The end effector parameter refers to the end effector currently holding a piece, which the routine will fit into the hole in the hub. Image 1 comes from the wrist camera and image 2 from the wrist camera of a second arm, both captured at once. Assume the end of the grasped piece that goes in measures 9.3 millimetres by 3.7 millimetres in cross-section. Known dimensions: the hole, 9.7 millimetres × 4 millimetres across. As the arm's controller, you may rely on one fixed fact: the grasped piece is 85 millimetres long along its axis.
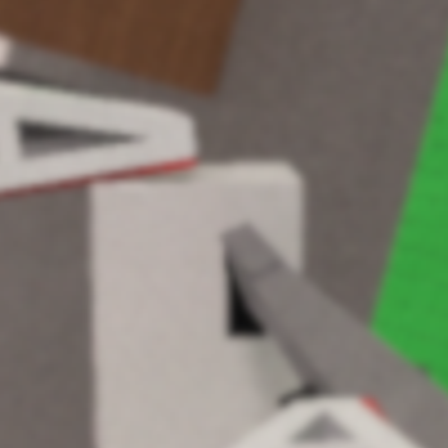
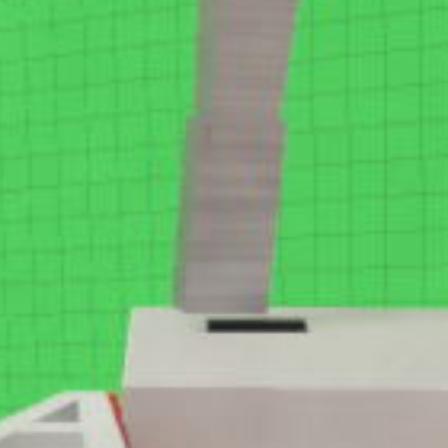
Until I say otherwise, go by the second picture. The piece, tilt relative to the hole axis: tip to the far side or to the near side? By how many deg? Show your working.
If it were straight, the piece would be seen about 73° from end-on
It's seen about 78° from end-on
Its back end leans 78 - 73 = 5° to the far side, so its tip points to the near side
Answer: 5 degrees to the near side

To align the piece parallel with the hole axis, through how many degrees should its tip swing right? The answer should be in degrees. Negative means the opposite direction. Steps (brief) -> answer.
Tip at (218, 309)
20 mm back along its center line: (237, 110)
If it were straight, that would be at (223, 112)
The difference has a component of 13.3 px right
At about 10.37 px/mm, that's 13.3 / 10.37 = 1.3 mm
Its back end leans asin(1.3 / 20) = 4° that way, so its tip points left
Answer: 4

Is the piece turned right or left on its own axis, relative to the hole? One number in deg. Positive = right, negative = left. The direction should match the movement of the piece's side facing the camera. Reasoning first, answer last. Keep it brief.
Across its tip, its midline runs from (179, 310) to (257, 309)
Matched to the hole, that would run from (175, 306) to (262, 312)
So it's rolled about 22° right
Answer: 22
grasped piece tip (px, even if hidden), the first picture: (247, 263)
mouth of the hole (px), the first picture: (245, 294)
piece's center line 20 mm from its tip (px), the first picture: (284, 307)
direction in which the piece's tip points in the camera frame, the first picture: [-0.08, -0.30, 0.95]
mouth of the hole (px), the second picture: (256, 325)
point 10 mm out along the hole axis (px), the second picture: (259, 230)
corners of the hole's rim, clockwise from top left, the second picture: (208, 319), (302, 319), (305, 331), (209, 331)
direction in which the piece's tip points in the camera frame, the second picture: [-0.05, 0.95, 0.29]
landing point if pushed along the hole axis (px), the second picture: (218, 324)
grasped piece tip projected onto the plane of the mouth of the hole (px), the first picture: (246, 261)
